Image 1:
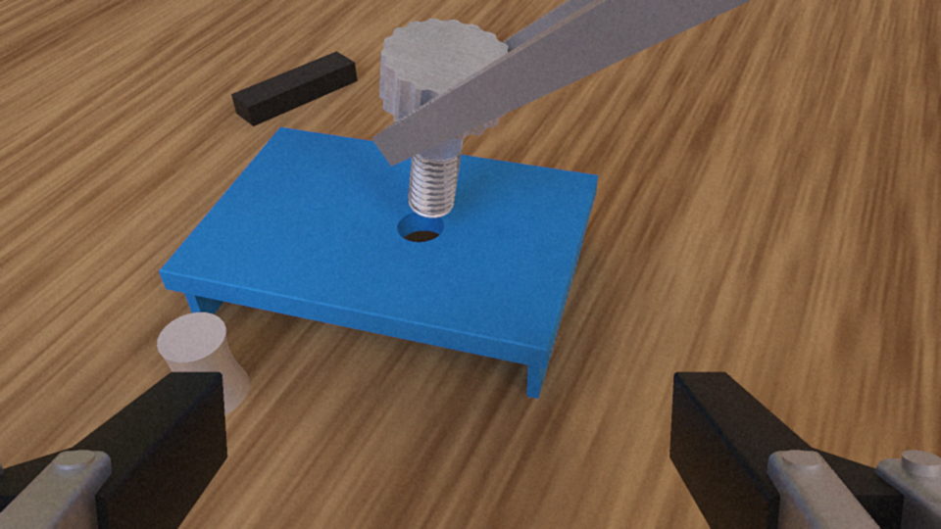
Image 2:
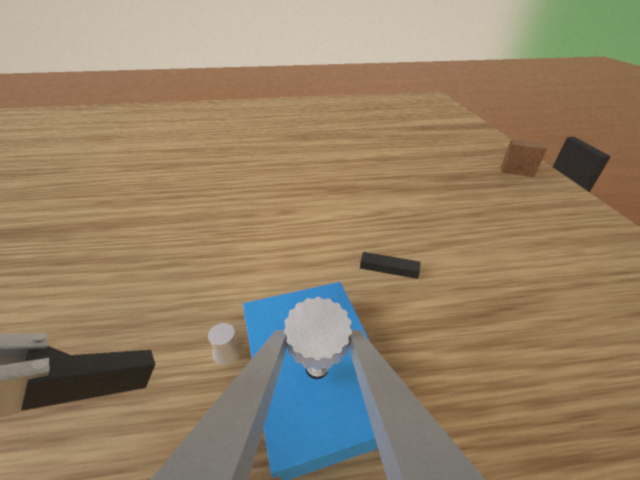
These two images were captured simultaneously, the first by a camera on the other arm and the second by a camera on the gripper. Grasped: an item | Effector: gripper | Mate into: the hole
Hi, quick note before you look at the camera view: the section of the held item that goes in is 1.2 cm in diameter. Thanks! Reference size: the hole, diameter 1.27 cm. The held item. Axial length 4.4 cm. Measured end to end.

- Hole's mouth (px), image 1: (420, 226)
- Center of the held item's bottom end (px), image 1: (430, 202)
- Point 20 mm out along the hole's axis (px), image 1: (415, 165)
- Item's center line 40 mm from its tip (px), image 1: (446, 72)
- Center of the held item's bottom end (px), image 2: (317, 365)
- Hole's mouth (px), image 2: (316, 368)
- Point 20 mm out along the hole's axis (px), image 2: (316, 347)
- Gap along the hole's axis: 9 mm
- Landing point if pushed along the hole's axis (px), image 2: (317, 374)
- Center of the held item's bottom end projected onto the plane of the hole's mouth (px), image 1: (432, 230)
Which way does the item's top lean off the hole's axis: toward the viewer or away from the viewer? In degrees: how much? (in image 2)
Toward, 10.1 deg
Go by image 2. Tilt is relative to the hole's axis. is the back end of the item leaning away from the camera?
no
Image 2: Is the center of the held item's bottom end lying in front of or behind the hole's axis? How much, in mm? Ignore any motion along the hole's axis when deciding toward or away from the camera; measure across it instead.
In front, 4 mm
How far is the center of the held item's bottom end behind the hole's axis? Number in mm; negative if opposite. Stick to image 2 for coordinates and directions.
-4
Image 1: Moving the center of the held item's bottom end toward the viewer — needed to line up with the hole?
No
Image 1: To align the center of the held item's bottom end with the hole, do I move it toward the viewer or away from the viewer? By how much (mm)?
Away, 2 mm
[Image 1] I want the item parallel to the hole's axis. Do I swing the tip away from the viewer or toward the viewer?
Toward
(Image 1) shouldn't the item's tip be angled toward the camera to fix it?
yes
